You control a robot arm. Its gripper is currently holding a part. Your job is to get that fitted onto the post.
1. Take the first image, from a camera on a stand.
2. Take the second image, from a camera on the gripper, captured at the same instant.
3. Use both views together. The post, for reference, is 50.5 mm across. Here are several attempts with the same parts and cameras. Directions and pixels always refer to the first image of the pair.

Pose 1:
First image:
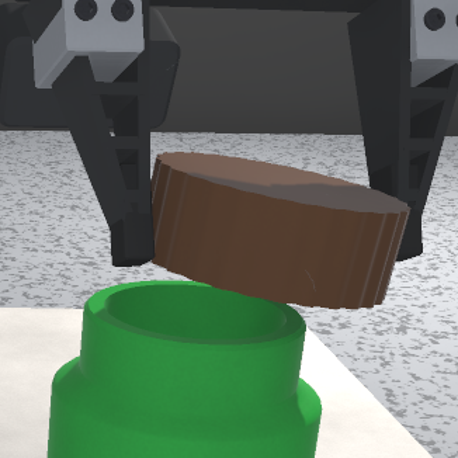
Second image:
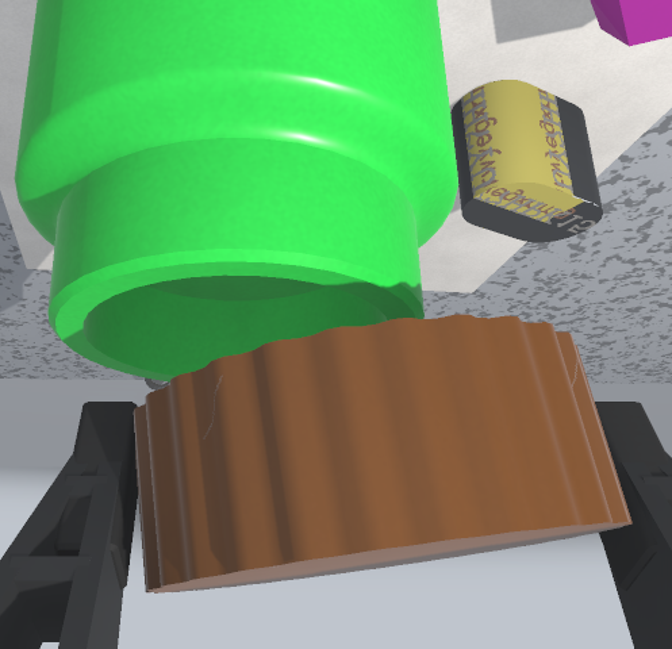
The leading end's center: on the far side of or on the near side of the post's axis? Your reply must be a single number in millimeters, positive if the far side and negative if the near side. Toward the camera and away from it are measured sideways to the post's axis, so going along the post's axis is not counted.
6
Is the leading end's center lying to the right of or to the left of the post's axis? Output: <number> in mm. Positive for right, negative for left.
13
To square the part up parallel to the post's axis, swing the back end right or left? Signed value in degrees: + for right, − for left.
-7
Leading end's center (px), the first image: (259, 271)
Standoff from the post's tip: 9 mm

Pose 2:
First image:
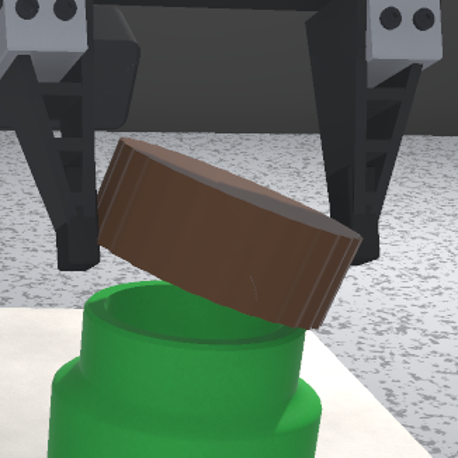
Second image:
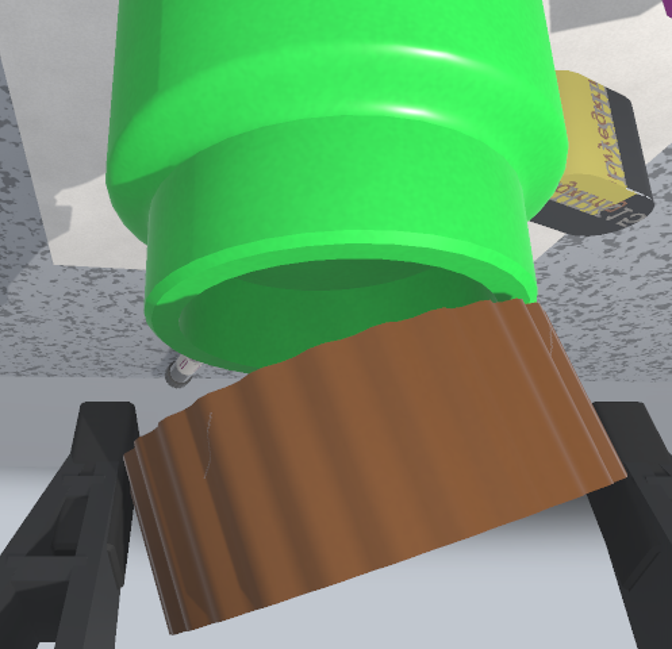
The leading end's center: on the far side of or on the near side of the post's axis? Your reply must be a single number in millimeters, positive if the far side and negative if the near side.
-3
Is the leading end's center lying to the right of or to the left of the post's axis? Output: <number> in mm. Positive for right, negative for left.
1
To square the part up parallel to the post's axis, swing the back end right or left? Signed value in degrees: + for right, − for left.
-17
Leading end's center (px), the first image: (202, 275)
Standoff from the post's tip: 9 mm

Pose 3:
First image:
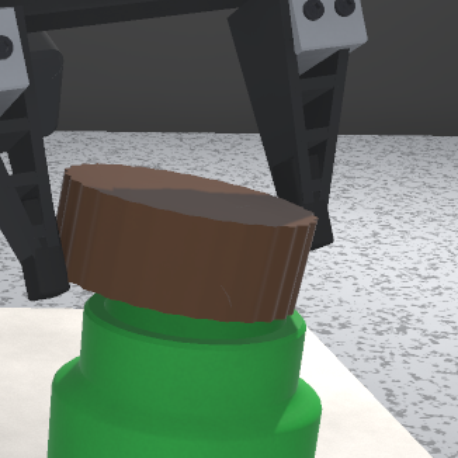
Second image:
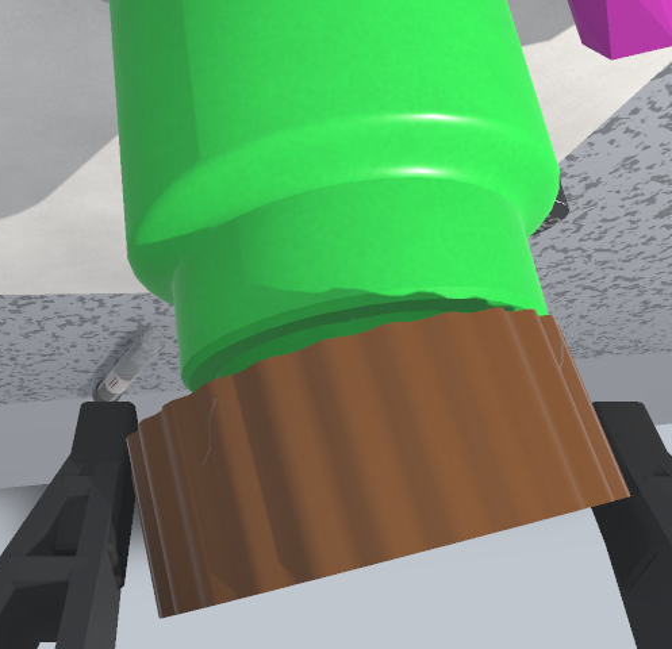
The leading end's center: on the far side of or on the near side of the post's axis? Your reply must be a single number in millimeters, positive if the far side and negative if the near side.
2
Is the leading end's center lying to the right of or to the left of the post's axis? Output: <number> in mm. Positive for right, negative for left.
-6
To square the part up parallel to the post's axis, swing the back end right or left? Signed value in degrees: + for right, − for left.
-6
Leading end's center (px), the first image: (170, 283)
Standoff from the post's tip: 5 mm

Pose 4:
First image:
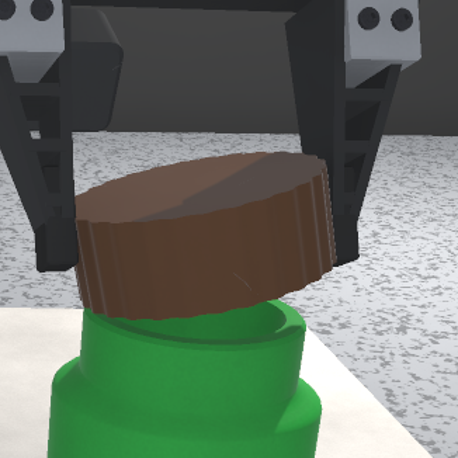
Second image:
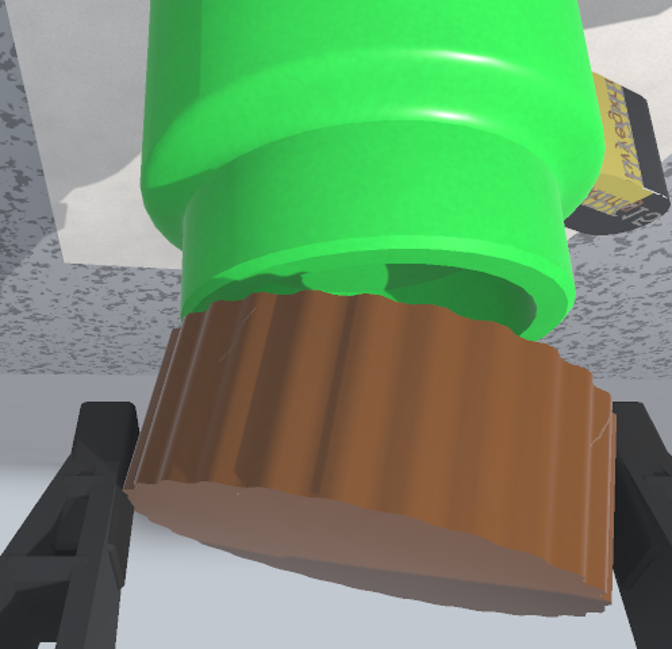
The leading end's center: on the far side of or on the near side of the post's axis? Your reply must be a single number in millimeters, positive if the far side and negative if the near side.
-2
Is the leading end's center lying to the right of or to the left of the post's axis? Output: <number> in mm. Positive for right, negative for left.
2
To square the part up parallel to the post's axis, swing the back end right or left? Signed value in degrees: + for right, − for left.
14
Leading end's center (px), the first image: (205, 276)
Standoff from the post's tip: 9 mm

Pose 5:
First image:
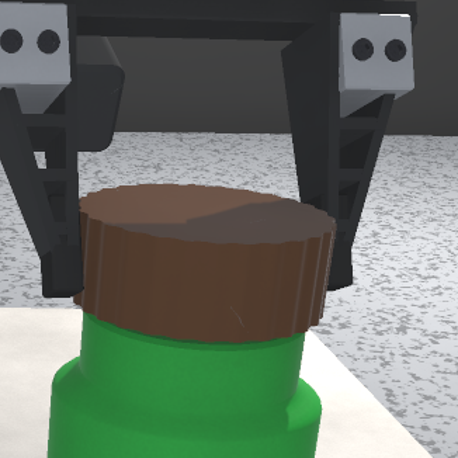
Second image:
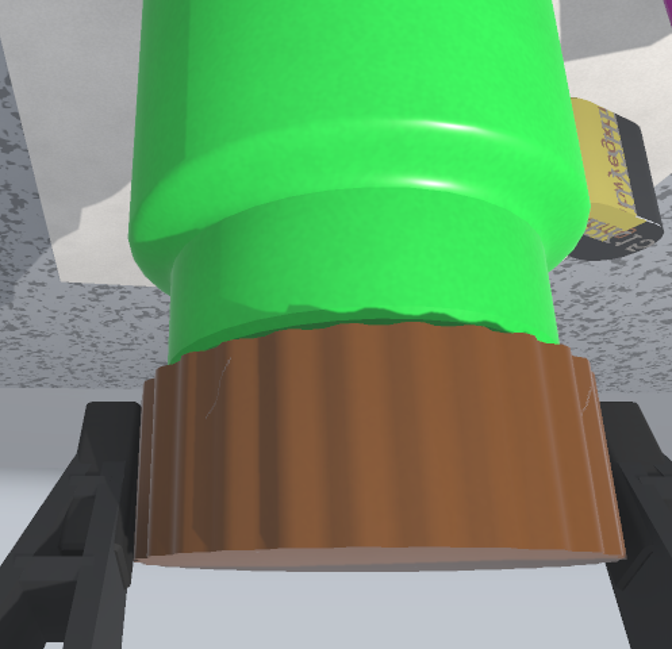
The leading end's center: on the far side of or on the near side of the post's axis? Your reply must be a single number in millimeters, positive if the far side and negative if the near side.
0
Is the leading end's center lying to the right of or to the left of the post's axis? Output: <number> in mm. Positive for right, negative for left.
0
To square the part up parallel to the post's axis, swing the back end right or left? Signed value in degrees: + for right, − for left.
0
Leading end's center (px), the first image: (195, 301)
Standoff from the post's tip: 2 mm

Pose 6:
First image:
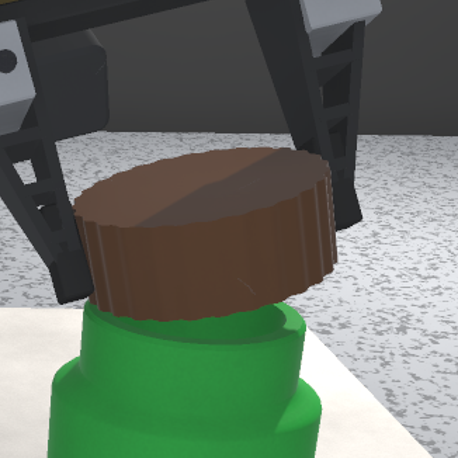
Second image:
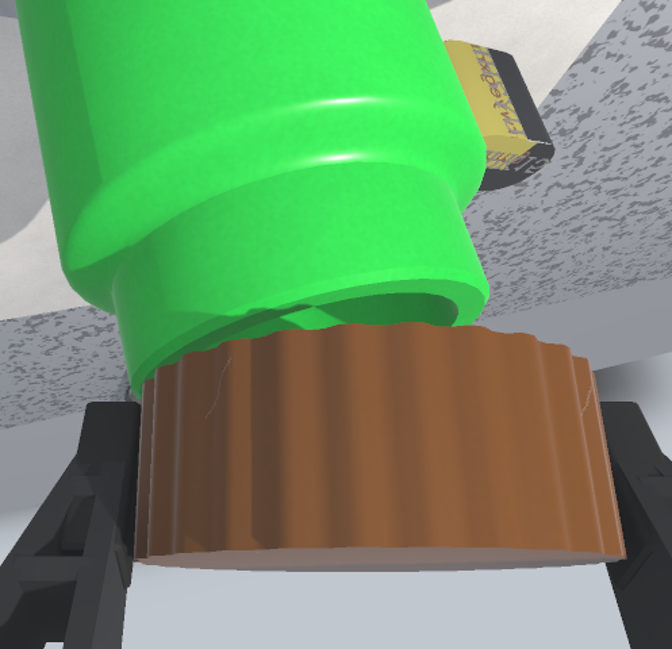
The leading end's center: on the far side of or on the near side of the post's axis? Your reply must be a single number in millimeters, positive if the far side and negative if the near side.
4
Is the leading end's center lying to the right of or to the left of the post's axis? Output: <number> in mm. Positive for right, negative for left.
2
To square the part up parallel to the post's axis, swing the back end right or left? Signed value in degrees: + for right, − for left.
13
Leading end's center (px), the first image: (209, 273)
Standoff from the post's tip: 8 mm
